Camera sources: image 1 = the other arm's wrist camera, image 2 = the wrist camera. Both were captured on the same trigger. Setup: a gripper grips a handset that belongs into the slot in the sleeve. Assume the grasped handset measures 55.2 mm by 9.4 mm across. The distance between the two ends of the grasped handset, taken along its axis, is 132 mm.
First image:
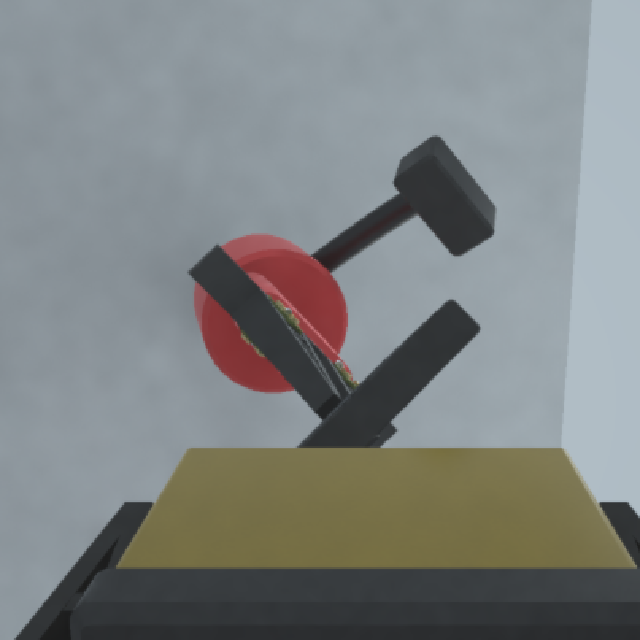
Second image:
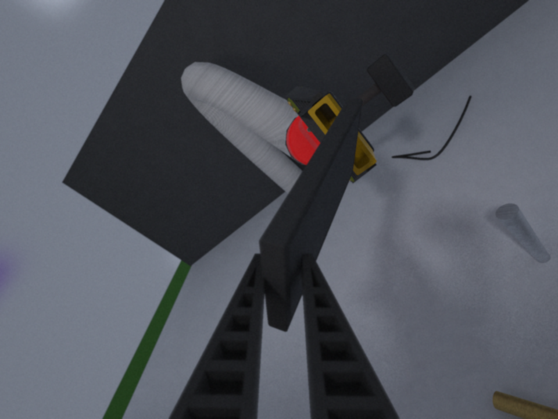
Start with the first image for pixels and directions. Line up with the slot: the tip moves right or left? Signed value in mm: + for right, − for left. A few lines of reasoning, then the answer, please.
Tip at (373, 406), slot at (376, 498)
Gap along the axis ≈ 30.8 mm
Pushed straight in, it lands at (372, 462)
Its miss has a component of 3.6 px left
Scale that way ≈ 5.9 px/mm
Offset = 3.6 / 5.9 = 0.6 mm
Final answer: +0.6

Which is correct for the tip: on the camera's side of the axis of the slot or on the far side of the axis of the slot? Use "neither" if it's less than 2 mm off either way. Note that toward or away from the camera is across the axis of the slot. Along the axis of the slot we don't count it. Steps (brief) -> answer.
Tip at (373, 406), slot at (376, 498)
Gap along the axis ≈ 30.8 mm
Pushed straight in, it lands at (372, 462)
Its miss has a component of 36.4 px towards the camera
Scale that way ≈ 5.47 px/mm
Offset = 36.4 / 5.47 = 6.7 mm
Final answer: camera's side

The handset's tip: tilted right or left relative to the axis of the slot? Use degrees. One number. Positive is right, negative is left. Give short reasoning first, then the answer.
Tip at (373, 406)
50 mm back along its center line: (355, 415)
If it were straight, that would be at (374, 347)
The difference has a component of 18.1 px left
At about 3.85 px/mm, that's 18.1 / 3.85 = 4.7 mm
Its tail end leans asin(4.7 / 50) = 5° that way, so its tip points right
Final answer: +5

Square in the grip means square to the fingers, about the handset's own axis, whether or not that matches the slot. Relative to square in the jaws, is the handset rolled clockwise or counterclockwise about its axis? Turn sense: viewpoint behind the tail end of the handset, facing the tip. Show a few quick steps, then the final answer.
Across its tip, its midline runs from (358, 391) to (388, 421)
Square in the fingers, that would run from (358, 392) to (388, 421)
So it's rolled about 2° counterclockwise
Final answer: counterclockwise

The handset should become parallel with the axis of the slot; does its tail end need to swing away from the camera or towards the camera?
towards

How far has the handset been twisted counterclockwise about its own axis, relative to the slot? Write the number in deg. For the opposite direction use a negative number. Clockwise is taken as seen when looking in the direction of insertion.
-44

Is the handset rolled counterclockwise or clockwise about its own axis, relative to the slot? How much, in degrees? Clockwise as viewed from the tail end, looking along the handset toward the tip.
clockwise, 44°

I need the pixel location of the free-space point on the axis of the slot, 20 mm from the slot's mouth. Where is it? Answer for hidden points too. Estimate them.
(376, 456)

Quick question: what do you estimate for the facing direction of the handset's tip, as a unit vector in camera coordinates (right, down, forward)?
[0.10, -0.05, -0.99]

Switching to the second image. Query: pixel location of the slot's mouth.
(342, 136)

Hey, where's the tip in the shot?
(350, 138)

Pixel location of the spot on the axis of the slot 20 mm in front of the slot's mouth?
(342, 141)

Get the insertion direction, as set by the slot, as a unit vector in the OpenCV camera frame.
[0.21, -0.37, 0.90]

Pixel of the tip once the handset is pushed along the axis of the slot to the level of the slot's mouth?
(350, 131)

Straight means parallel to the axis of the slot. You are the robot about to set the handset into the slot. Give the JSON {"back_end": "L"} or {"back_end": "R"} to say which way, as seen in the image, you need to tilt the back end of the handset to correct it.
{"back_end": "R"}

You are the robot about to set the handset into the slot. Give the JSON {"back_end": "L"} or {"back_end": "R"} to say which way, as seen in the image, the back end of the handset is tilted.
{"back_end": "L"}
